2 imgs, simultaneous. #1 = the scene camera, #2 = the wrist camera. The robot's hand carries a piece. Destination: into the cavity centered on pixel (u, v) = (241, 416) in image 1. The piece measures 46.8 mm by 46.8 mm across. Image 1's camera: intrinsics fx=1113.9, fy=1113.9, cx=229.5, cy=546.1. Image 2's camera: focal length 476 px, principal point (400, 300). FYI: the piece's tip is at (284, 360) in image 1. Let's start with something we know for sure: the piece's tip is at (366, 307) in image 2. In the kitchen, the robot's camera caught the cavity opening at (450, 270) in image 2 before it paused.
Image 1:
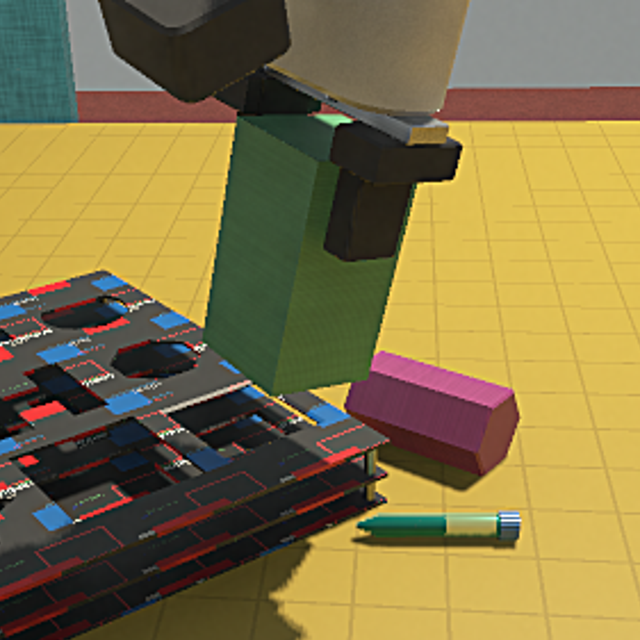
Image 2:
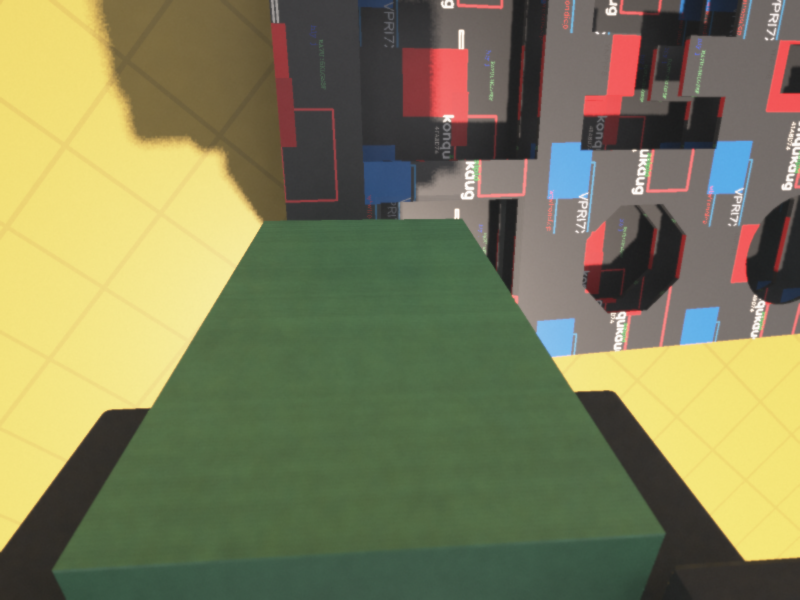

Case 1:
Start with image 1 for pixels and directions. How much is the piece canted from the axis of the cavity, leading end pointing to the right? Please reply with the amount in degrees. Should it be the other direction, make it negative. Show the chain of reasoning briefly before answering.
Leading end at (284, 360)
50 mm back along its center line: (309, 236)
If it were straight, that would be at (282, 234)
The difference has a component of 27.0 px to the right
At about 2.77 px/mm, that's 27.0 / 2.77 = 9.7 mm
Its rear end leans asin(9.7 / 50) = 11° that way, so its leading end points to the left
So: -11
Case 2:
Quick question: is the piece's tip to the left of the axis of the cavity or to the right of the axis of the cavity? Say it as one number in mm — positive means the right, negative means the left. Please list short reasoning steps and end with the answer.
Leading end at (284, 360), cavity at (241, 416)
Gap along the axis ≈ 39.6 mm
Pushed straight in, it lands at (285, 449)
Its miss has a component of 43.1 px to the right
Scale that way ≈ 2.39 px/mm
Offset = 43.1 / 2.39 = 18.0 mm
So: 18.0
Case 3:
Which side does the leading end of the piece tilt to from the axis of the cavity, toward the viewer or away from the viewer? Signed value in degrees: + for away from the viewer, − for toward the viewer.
0
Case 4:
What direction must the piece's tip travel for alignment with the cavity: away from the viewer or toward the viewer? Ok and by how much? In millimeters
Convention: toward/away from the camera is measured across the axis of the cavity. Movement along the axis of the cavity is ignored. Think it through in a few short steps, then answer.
Image 1: leading end at (284, 360), cavity at (241, 416)
Image 2: leading end at (366, 307), cavity at (450, 270)
Let g be the gap along the axis, d the offset away from image 1's camera, and s the offset to the right in image 1
s ≈ 18.1 mm
In image 1 it looks 20.8 mm out along the axis: 0.88 g + 0.48 d - 0.01 s = 20.8
In image 2 it looks -10.6 mm out along the axis: 0.37 g + 0.92 d + 0.1 s = -10.6
Solving: g = 40.0 mm, d = -29.6 mm
So: 29.6 mm away
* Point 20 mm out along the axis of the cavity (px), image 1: (239, 374)
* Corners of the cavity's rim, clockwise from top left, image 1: (164, 411), (254, 380), (319, 420), (226, 456)
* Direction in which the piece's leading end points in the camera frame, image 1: [-0.16, 0.81, 0.57]
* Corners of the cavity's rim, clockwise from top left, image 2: (381, 203), (519, 198), (511, 329), (384, 339)
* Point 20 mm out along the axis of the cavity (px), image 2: (468, 285)
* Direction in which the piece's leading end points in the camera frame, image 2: [-0.07, -0.45, 0.89]
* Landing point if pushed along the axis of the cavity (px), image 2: (352, 271)
